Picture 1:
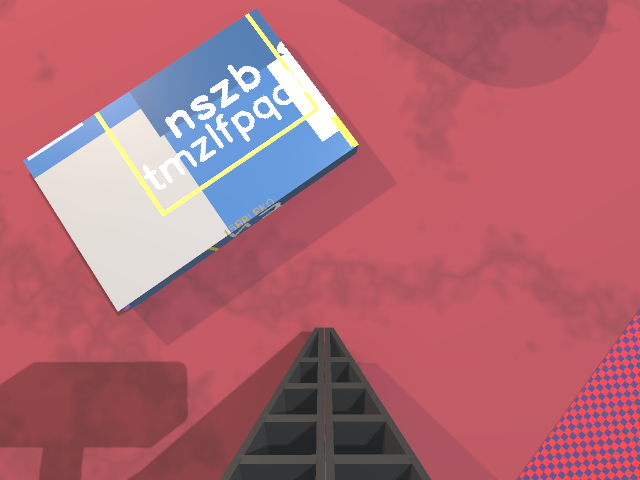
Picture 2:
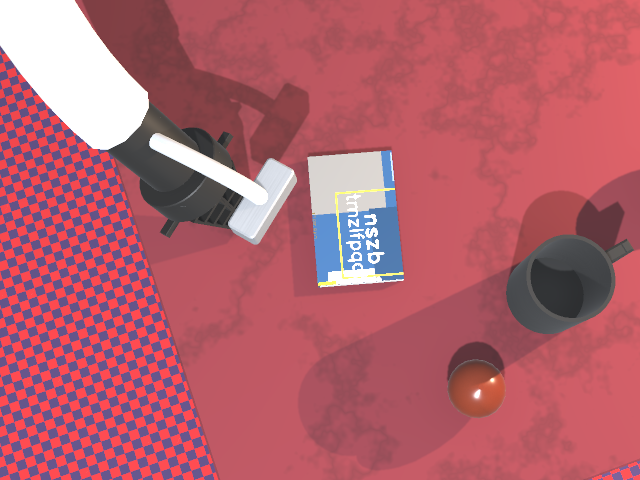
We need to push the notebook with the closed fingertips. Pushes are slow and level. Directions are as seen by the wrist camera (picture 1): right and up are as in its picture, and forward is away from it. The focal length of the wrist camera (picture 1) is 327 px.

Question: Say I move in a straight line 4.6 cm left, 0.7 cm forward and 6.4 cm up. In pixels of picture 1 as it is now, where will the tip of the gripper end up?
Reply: (223, 196)

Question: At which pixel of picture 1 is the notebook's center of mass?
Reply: (195, 156)

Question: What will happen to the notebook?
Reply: It slides along with almost no turn.

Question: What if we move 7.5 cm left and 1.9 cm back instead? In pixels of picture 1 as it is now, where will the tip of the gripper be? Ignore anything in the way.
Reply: (123, 358)
